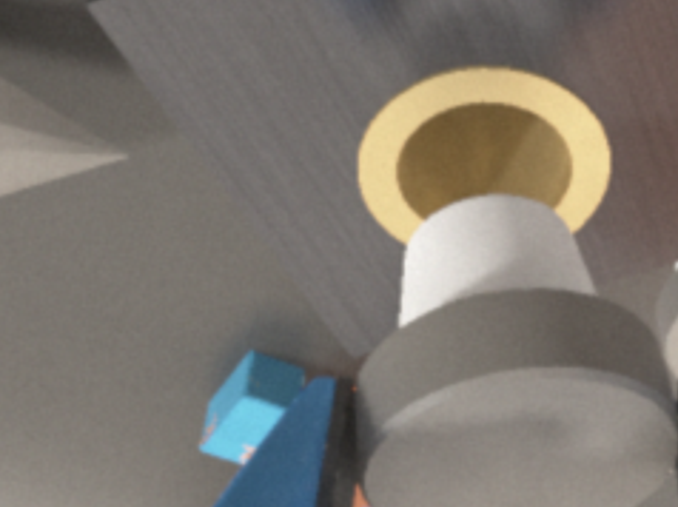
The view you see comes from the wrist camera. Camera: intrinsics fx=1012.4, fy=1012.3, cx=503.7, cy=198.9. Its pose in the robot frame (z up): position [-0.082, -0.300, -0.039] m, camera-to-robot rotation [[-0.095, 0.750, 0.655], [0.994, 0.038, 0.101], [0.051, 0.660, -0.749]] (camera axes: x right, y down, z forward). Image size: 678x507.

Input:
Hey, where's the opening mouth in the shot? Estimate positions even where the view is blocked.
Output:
[484, 173]
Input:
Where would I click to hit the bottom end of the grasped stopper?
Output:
[489, 255]
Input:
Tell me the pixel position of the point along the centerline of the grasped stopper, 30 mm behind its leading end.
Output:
[514, 414]
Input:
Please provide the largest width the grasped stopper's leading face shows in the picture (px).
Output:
168 px
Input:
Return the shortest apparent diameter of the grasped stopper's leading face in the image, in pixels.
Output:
112 px
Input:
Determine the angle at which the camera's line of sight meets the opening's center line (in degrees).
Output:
40°
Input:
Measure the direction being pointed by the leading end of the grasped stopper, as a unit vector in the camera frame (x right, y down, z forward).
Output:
[-0.13, -0.70, 0.70]
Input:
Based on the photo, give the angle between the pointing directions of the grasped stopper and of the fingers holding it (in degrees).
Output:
10°
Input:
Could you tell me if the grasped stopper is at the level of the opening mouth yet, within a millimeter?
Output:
no
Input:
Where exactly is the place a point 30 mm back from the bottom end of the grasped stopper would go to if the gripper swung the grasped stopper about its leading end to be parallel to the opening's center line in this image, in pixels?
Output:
[498, 407]
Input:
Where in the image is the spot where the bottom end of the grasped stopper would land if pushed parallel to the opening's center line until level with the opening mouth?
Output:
[484, 153]
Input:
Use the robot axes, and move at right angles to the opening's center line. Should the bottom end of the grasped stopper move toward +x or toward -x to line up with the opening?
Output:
+x
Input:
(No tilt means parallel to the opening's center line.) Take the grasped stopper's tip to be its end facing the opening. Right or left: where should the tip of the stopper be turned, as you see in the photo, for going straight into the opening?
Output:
right
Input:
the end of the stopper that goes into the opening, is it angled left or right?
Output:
left
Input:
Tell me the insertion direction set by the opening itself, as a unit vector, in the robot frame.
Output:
[0.00, 0.00, -1.00]
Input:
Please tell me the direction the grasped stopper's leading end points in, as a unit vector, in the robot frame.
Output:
[-0.05, -0.08, -1.00]
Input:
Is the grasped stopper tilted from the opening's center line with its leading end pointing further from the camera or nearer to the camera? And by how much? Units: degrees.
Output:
nearer, 4°
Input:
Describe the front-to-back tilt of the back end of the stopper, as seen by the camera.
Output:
Leaning away from the camera
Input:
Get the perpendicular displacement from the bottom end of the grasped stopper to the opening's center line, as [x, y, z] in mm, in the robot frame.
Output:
[4.8, 0.5, 0.0]
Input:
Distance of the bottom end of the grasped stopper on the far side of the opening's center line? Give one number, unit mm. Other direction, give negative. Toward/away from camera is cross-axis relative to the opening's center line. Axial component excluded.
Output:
-4.8
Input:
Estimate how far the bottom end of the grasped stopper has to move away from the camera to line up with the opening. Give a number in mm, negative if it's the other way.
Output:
4.8
